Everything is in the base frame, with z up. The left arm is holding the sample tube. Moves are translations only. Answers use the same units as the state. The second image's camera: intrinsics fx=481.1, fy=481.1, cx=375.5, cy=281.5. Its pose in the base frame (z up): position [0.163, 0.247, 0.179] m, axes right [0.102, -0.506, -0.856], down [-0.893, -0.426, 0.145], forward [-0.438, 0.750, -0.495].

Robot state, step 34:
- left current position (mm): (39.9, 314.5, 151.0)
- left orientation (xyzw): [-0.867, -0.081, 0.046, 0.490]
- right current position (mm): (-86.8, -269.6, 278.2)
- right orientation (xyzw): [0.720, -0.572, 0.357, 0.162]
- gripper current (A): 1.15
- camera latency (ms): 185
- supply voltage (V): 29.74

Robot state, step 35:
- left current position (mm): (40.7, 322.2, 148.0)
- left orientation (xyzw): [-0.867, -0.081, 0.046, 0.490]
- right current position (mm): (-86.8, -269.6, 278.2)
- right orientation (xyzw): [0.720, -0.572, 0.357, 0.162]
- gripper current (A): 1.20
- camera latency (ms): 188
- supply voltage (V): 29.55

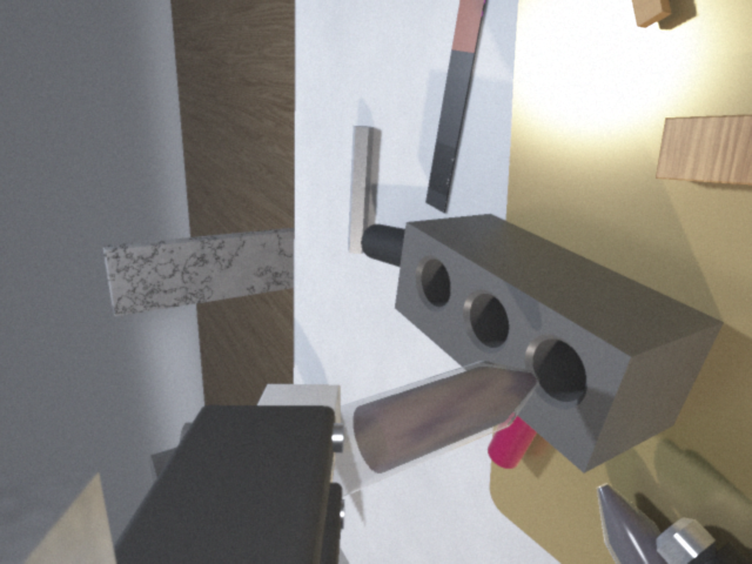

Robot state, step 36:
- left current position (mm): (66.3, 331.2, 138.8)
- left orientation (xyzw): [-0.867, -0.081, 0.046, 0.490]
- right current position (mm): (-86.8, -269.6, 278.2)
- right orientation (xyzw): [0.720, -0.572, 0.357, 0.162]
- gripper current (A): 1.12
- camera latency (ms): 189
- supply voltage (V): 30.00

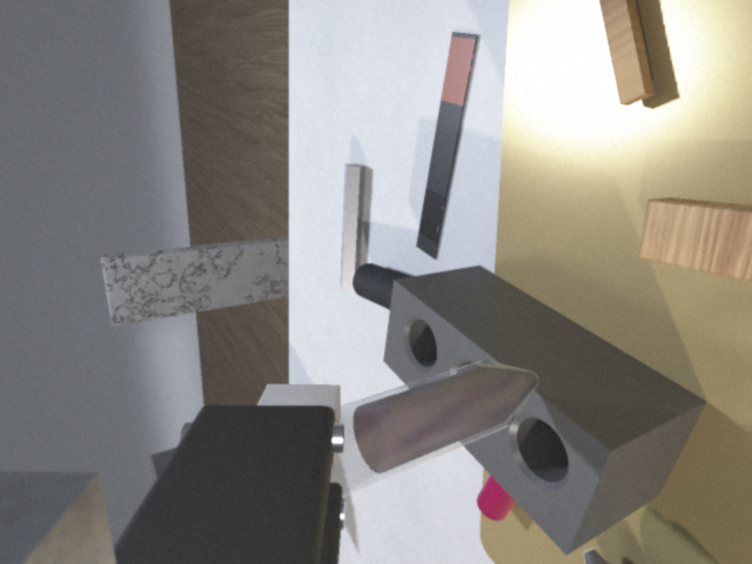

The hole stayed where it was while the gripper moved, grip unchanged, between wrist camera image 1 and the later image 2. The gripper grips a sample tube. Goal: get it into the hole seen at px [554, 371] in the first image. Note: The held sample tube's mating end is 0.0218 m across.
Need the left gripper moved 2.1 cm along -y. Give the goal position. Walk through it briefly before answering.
Now at (66.3, 331.2, 138.8)
Move by (0.0, -21.0, 0.0)
x: 66.3 + 0.0 = 66.3
y: 331.2 - 21.0 = 310.2
z: 138.8 + 0.0 = 138.8
=> (66.3, 310.2, 138.8)
